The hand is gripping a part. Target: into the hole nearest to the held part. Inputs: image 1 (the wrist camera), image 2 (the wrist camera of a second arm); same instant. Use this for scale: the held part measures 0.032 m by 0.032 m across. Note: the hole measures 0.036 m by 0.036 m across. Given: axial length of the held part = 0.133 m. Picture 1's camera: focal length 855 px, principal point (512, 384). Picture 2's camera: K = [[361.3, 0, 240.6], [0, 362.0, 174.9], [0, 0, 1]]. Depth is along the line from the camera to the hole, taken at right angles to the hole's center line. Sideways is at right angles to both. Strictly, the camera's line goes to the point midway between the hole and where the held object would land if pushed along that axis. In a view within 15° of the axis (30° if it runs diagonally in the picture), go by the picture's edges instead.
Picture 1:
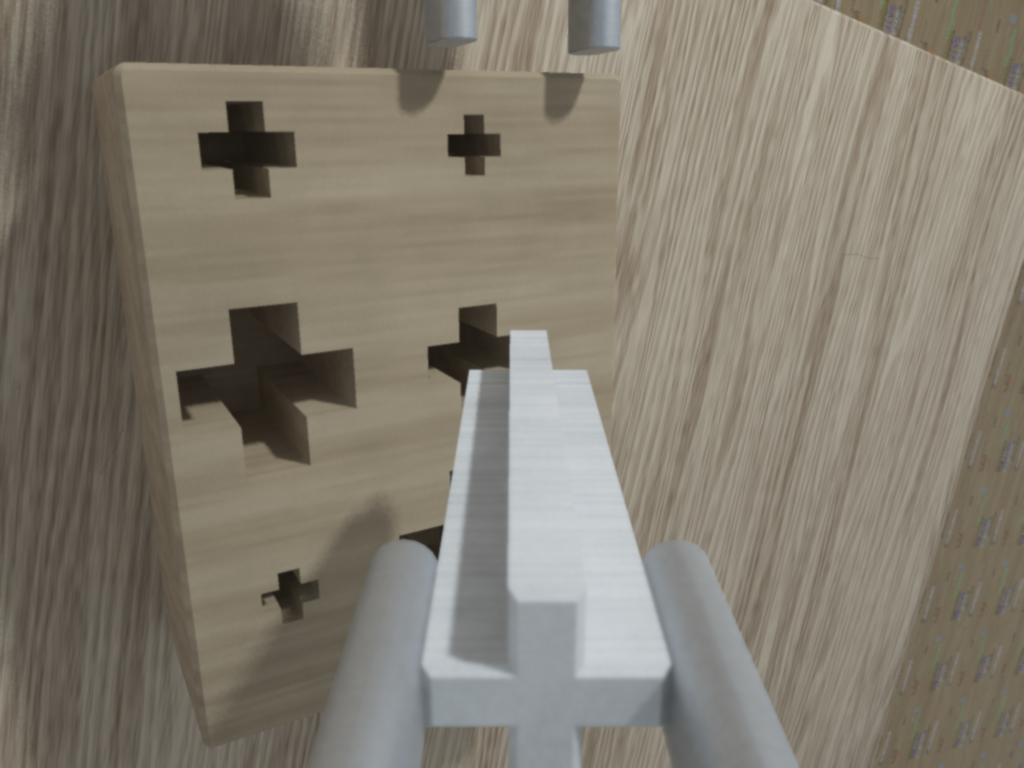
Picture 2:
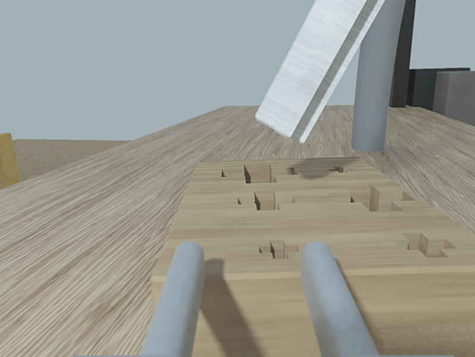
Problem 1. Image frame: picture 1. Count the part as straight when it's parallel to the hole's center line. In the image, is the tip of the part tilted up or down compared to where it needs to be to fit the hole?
up

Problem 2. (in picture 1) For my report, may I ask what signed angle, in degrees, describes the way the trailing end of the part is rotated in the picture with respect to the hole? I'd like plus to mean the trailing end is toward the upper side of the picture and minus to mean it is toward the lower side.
-15°

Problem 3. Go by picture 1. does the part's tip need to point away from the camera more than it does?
no

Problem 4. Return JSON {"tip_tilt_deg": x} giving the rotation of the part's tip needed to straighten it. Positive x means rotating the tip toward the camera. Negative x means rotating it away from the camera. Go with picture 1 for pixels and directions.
{"tip_tilt_deg": 25}

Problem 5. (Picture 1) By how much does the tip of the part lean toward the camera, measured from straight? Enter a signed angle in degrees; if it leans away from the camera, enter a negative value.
-25°

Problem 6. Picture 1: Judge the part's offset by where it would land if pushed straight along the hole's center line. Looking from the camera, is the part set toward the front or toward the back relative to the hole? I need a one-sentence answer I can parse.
It is set toward the front.

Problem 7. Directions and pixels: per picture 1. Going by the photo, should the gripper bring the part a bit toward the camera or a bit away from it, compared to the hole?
A bit away from the camera, 8.3 mm.

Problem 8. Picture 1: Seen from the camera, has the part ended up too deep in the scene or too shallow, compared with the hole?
Too shallow
